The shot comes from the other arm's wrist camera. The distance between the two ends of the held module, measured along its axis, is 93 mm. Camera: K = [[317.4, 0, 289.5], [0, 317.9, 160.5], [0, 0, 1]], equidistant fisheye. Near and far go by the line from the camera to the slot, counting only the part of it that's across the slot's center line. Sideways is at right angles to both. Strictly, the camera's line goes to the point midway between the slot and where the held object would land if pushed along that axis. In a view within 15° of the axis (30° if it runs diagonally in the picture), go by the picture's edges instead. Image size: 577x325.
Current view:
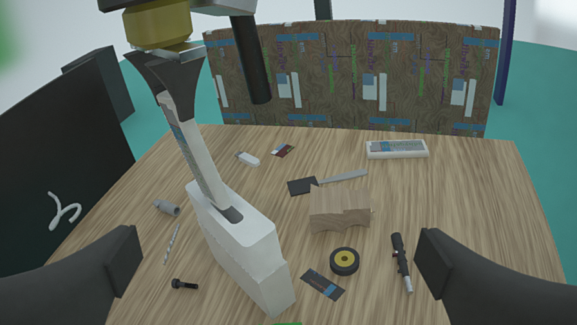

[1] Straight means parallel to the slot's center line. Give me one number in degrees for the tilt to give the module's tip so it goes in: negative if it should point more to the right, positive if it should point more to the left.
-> +6°
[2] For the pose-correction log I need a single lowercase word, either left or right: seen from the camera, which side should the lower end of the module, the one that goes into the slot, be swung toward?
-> left
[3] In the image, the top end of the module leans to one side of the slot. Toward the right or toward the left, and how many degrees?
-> Toward the left, 6°
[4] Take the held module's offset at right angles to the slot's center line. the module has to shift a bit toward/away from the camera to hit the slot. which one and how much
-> toward, 9.8 mm
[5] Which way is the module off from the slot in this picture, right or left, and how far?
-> Left, 3.8 mm
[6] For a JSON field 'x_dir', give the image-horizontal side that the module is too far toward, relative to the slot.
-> left
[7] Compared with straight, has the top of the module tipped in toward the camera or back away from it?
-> It has tipped 7 degrees back away from the camera.
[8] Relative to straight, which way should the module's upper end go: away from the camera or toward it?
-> Its upper end should go toward the camera.
